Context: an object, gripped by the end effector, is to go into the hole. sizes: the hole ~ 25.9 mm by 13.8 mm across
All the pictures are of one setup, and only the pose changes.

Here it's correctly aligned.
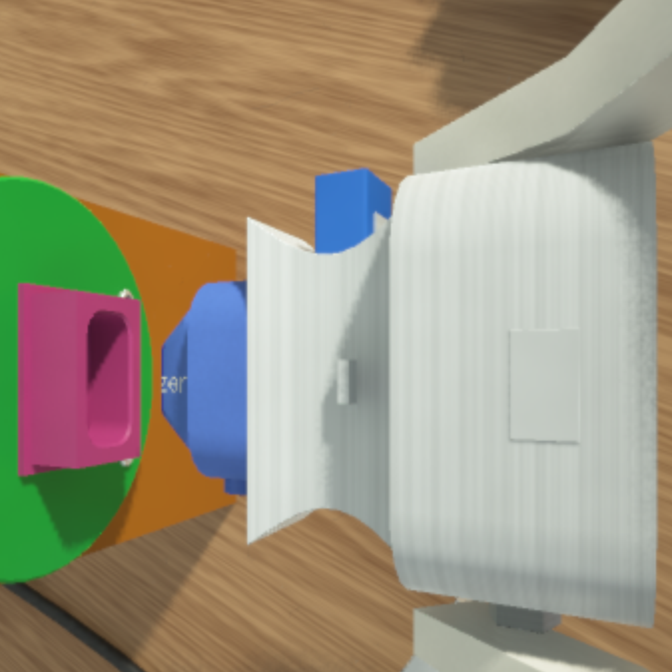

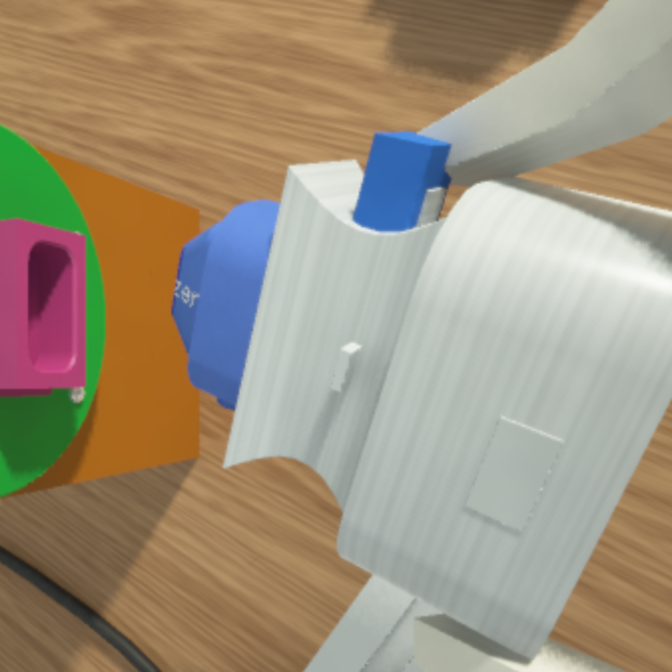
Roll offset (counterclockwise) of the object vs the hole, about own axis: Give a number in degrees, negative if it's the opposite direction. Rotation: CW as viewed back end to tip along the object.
16
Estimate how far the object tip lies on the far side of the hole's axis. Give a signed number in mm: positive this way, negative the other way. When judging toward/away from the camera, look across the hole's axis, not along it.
3
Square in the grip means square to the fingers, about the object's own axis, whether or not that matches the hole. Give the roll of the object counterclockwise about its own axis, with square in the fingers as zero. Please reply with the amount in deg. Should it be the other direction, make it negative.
16

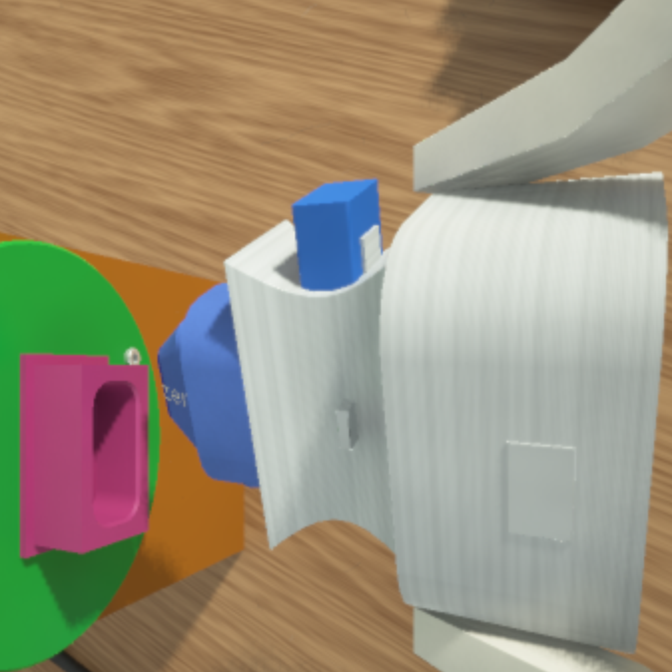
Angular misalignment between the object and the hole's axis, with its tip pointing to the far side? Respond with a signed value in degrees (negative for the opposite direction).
0
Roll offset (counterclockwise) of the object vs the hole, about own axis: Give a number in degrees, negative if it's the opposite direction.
25
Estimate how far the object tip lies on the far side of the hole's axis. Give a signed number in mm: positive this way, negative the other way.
5
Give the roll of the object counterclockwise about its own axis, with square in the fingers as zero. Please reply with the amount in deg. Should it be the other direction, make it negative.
25

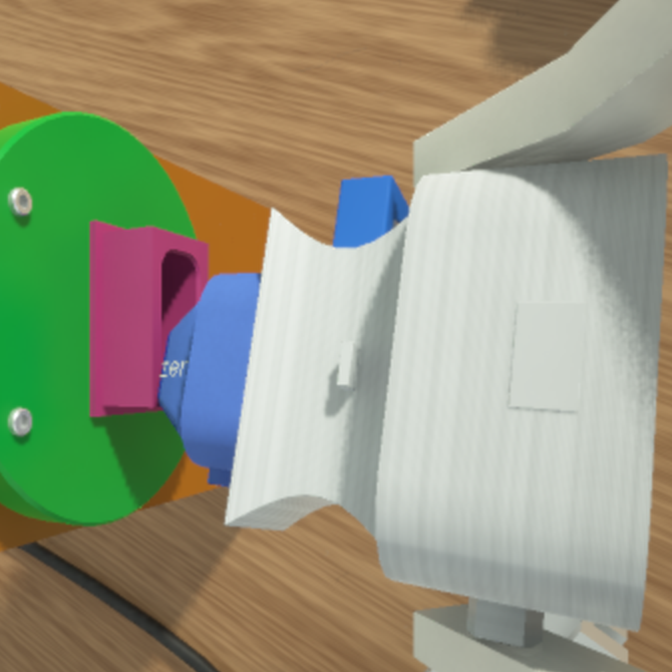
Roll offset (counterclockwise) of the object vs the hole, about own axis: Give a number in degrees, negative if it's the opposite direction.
-13
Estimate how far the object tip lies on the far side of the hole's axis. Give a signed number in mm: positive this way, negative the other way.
-6
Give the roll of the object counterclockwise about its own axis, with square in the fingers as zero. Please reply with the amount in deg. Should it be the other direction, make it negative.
-13

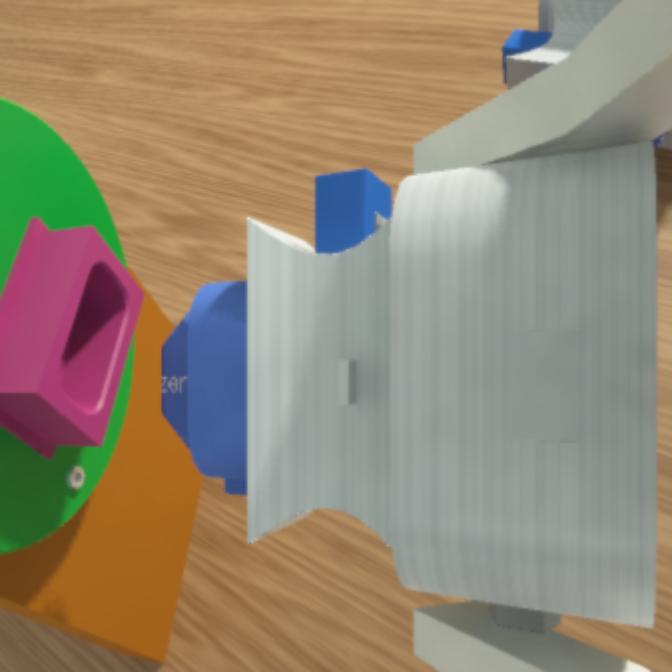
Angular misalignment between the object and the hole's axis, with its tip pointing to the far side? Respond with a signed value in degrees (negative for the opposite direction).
5
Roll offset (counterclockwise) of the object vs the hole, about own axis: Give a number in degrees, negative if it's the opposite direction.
29
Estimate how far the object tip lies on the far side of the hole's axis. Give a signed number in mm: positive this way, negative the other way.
13
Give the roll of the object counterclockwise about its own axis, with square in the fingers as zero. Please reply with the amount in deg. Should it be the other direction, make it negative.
0

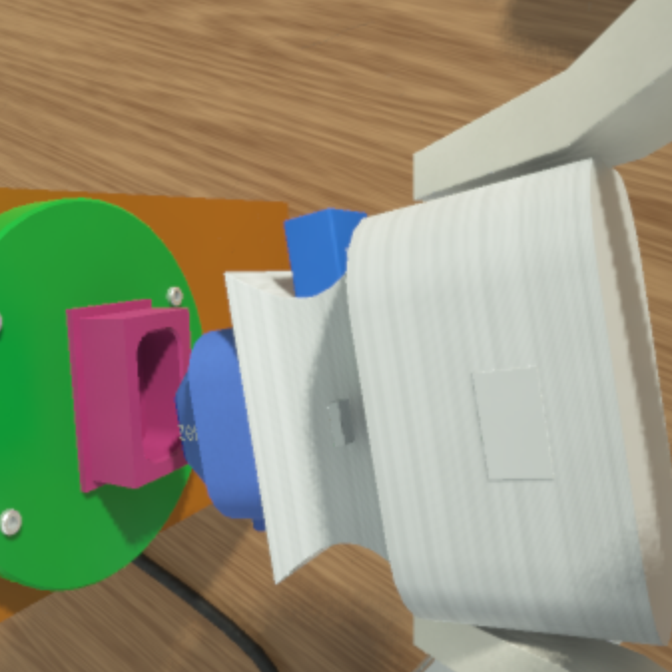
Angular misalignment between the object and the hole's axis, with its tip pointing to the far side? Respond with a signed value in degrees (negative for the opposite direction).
3
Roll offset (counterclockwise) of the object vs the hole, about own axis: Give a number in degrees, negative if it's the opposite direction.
-3
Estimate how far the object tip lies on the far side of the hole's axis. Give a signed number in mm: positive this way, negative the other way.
0
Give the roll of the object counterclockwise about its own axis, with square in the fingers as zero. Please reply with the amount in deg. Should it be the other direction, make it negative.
7
